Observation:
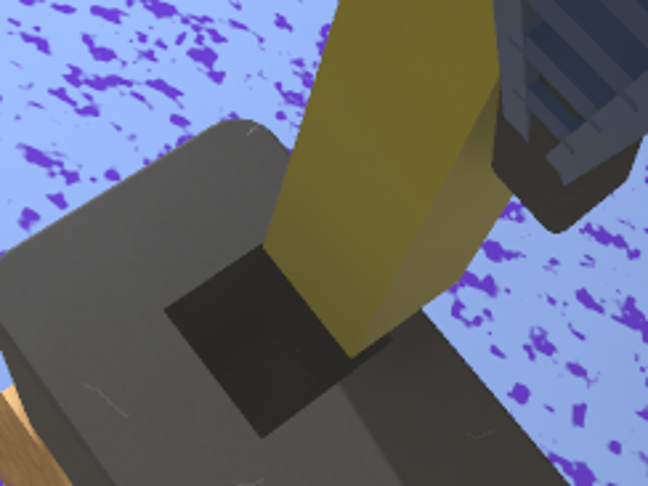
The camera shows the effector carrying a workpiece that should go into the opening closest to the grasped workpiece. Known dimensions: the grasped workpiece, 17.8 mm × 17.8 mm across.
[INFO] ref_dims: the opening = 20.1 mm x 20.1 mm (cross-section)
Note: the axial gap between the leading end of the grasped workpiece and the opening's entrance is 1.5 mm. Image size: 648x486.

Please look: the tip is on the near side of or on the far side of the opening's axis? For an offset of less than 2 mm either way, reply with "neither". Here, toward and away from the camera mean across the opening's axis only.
Far side
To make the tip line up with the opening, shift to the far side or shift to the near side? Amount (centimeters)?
0.9 cm to the near side
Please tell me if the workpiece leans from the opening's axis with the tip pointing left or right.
Left
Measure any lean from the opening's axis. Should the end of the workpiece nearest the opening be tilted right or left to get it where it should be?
right
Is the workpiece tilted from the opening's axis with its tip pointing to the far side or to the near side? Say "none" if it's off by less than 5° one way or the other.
none
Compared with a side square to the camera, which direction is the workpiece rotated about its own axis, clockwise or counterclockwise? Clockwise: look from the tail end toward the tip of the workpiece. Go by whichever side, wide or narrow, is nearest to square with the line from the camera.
Clockwise
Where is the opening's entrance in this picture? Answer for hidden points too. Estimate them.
(279,325)
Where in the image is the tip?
(360,266)
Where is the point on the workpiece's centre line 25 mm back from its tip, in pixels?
(404,172)
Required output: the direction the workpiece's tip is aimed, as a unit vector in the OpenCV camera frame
[-0.24, 0.52, 0.82]
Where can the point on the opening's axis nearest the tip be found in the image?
(279,320)
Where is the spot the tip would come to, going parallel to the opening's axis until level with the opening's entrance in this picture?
(359,271)
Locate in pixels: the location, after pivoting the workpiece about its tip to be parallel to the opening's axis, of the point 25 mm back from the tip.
(383,176)
